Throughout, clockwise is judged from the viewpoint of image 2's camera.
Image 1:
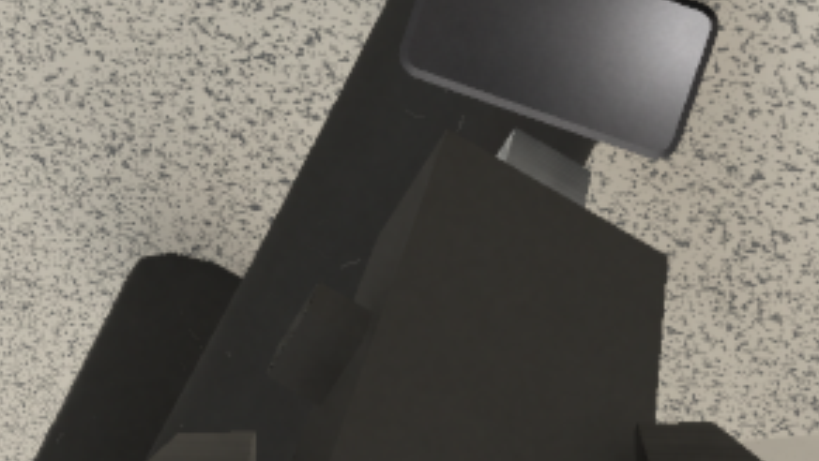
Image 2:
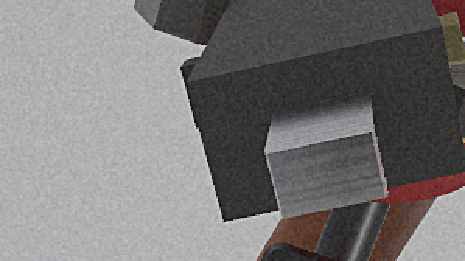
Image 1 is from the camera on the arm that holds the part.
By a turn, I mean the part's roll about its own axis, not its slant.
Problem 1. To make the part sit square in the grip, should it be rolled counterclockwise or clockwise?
Clockwise
